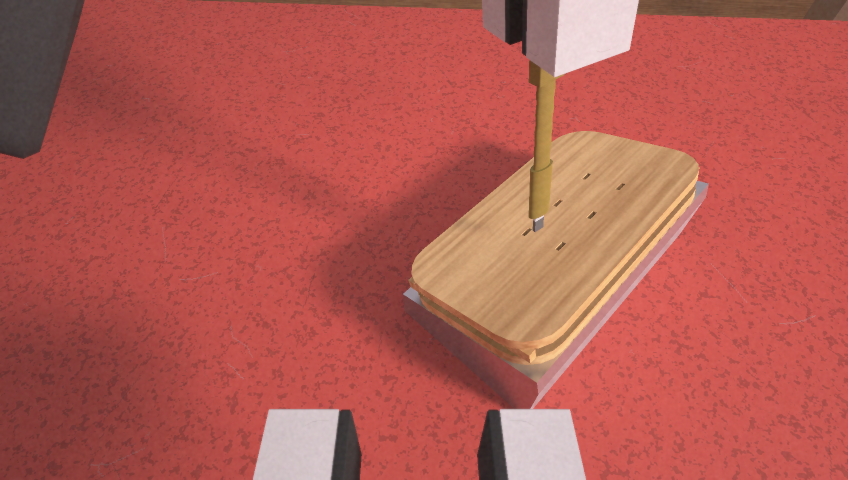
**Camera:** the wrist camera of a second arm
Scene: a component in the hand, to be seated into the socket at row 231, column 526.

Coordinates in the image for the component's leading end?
(537, 229)

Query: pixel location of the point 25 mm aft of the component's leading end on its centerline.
(540, 175)

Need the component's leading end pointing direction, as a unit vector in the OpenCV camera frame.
[0.14, 0.67, 0.73]

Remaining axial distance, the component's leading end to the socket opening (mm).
5.7 mm

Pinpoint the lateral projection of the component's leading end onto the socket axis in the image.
(525, 220)

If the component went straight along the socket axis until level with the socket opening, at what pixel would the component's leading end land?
(538, 240)

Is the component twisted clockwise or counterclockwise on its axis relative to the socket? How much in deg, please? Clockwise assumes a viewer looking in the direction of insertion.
Hard to tell from this view: somewhere between 36.0 degrees clockwise and 2.0 degrees clockwise. A closer look or another angle would help.

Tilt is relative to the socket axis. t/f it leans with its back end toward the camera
true

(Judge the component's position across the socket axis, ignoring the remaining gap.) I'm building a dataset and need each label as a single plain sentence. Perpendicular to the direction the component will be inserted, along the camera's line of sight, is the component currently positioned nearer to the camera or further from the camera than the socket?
It is positioned nearer to the camera.

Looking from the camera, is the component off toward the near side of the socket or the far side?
Near side

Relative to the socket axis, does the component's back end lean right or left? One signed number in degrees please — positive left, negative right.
-5.5

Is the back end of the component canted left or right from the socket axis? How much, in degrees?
Right, 5.5 degrees

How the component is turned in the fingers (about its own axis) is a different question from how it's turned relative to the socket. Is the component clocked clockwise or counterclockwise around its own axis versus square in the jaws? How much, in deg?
Can't tell exactly from this view: probably between 7.0 degrees counterclockwise and 40.0 degrees counterclockwise. I'd look again from closer, or from another side.
